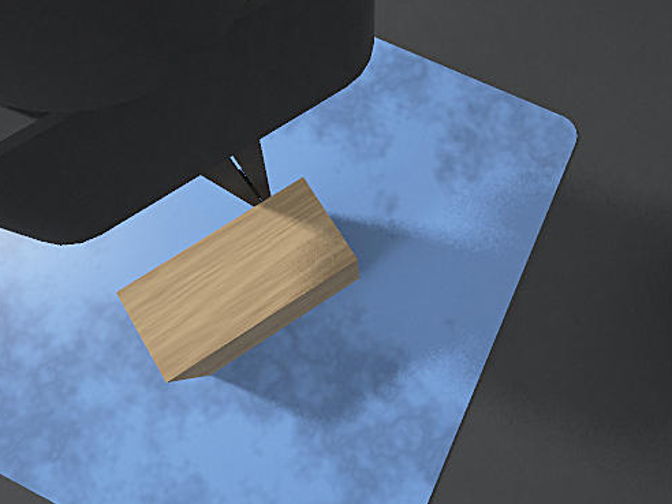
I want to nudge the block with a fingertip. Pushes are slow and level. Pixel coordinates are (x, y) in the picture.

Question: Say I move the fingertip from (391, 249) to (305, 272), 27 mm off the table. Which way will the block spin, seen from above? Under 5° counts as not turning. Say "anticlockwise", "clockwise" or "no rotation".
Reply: no rotation
